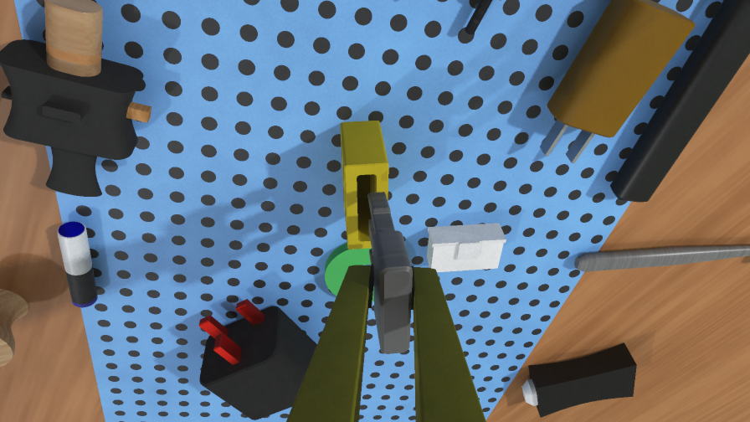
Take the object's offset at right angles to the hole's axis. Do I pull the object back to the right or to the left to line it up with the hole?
left
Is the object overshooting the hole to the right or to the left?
right
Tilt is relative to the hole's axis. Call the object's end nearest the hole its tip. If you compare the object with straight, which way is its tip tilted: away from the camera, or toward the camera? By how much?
Away from the camera, 5.7 degrees
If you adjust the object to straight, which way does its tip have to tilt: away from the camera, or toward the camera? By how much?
Toward the camera, 5.7 degrees
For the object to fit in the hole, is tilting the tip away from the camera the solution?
No
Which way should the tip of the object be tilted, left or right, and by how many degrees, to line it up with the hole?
Right, 1.8 degrees
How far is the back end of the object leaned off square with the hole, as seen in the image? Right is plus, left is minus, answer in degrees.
1.8°
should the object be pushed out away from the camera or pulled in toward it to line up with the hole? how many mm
pulled in toward the camera, 2.3 mm
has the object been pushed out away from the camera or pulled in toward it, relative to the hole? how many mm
pushed out away from the camera, 2.3 mm
